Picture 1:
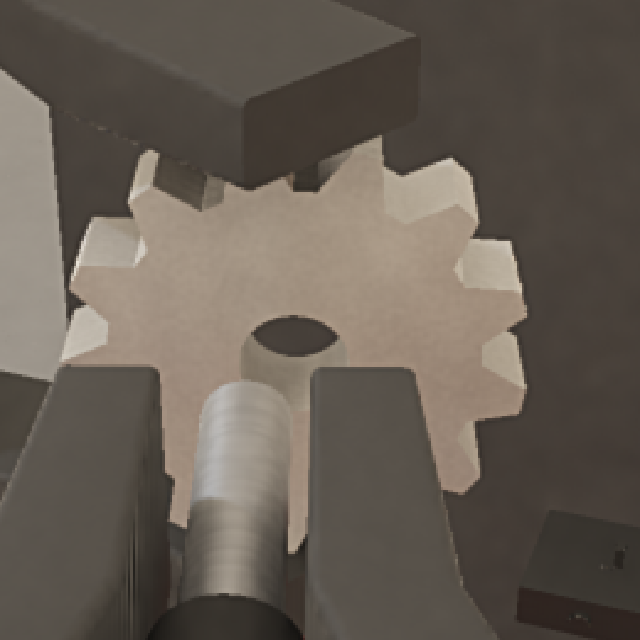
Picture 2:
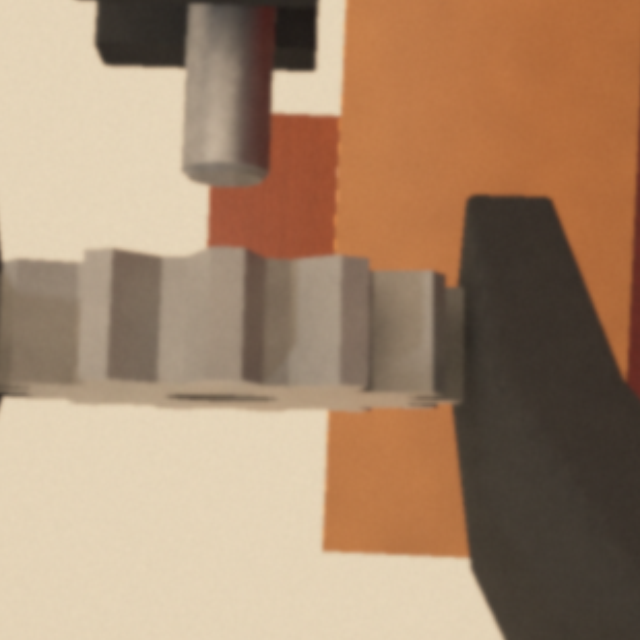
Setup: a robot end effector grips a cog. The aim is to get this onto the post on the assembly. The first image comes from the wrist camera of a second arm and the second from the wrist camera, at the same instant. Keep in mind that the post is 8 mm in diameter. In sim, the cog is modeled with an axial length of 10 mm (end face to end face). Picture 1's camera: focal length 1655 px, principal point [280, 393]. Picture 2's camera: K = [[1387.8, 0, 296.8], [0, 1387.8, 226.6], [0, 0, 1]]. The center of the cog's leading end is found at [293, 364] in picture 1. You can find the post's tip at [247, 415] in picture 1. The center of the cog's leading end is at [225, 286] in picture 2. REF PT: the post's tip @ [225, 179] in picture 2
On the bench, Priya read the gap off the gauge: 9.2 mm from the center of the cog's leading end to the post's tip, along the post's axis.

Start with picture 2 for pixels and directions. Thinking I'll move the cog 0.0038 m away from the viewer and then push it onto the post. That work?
No. That move goes the wrong way. Move the cog 0.0038 m toward the viewer. Then guide it straight on.
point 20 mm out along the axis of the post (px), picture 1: [256, 305]
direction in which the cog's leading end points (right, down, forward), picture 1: [-0.03, 0.52, -0.85]
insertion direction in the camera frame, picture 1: [-0.03, 0.53, -0.85]
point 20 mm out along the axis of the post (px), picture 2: [216, 402]
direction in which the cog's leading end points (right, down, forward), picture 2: [0.02, -0.98, 0.18]
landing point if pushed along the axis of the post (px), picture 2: [229, 188]
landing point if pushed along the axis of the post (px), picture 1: [291, 418]
